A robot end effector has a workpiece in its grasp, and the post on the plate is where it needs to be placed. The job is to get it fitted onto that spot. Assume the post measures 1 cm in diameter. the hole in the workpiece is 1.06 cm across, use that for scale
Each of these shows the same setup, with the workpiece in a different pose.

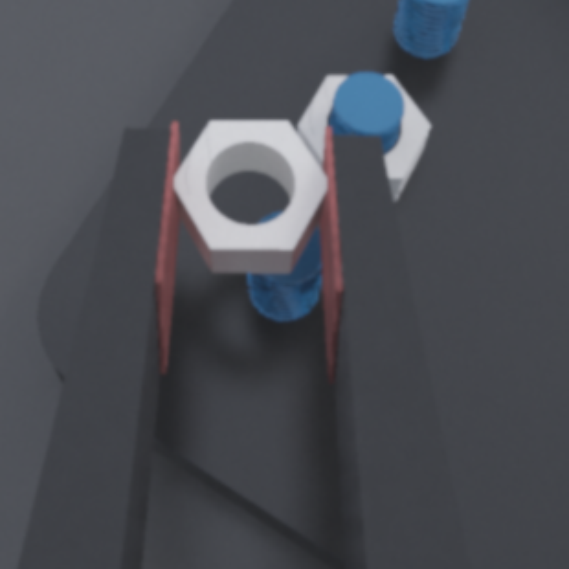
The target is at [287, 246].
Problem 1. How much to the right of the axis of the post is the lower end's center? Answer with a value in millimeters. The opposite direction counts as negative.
-5

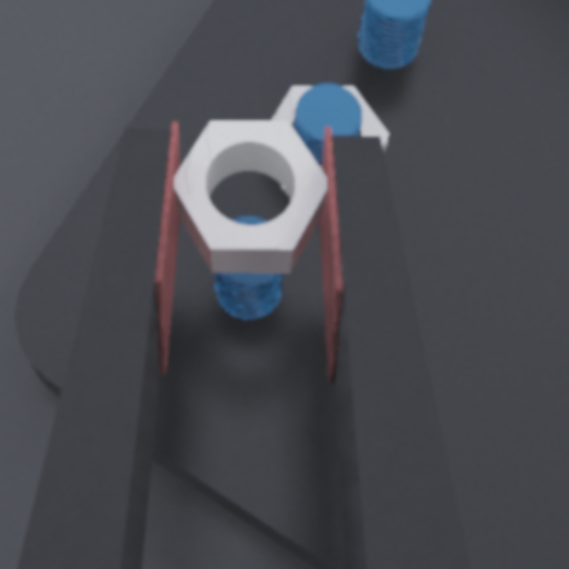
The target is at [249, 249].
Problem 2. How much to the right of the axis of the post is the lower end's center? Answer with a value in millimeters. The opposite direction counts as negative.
0

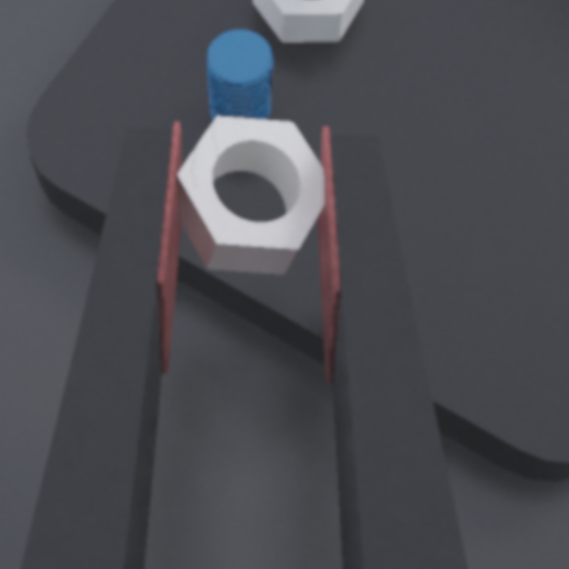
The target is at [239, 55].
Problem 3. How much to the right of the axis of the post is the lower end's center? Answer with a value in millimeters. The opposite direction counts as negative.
1

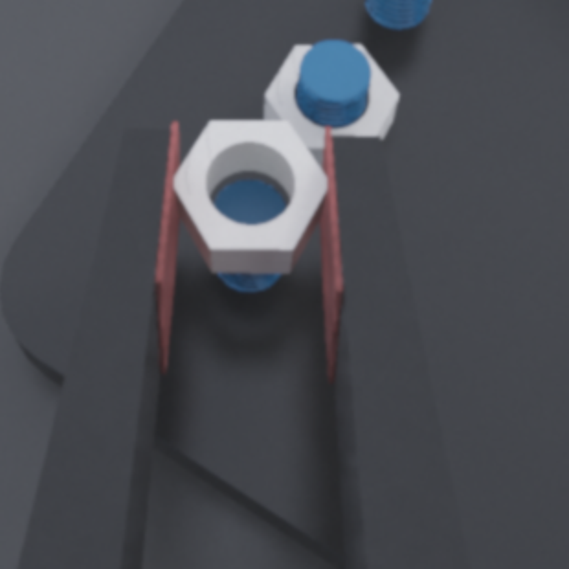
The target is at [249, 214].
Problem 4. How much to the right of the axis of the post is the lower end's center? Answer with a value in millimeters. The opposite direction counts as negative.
0

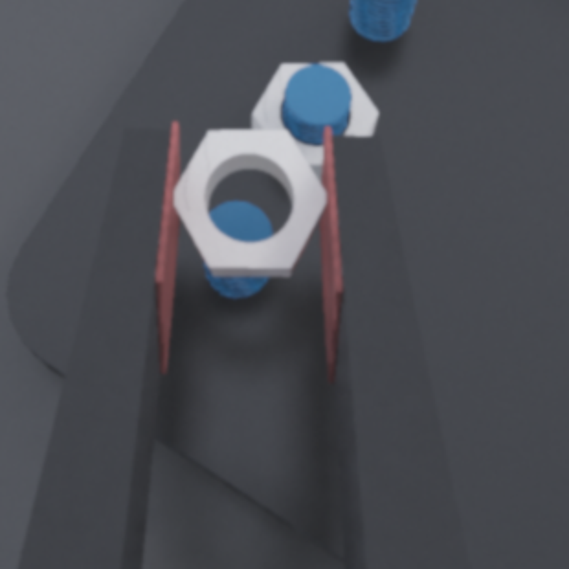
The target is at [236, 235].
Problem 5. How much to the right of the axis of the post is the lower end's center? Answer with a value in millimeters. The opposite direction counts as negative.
2

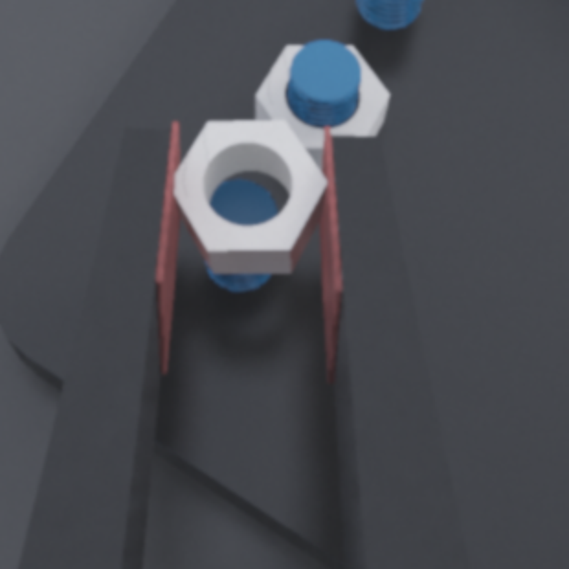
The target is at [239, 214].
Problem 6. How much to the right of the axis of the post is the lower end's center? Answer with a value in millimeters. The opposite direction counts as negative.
1

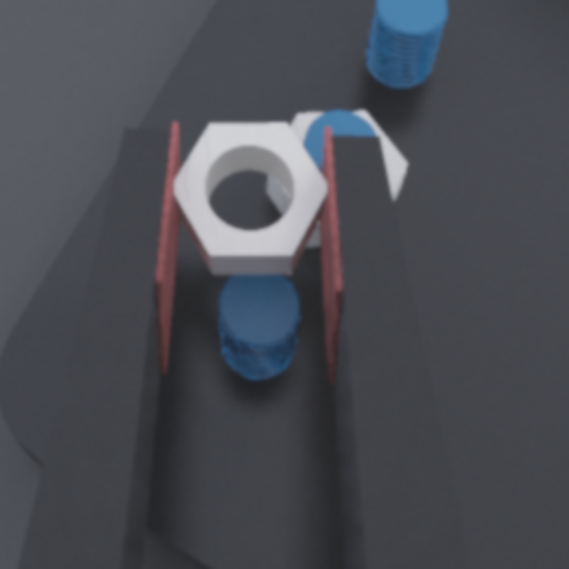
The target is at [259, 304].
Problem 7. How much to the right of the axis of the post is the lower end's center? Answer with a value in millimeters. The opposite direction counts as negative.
-1

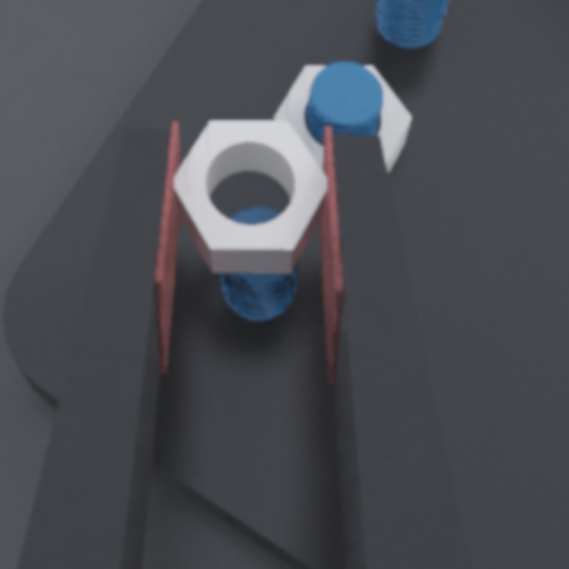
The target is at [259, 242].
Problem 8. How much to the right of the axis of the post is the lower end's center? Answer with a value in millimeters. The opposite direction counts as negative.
-1
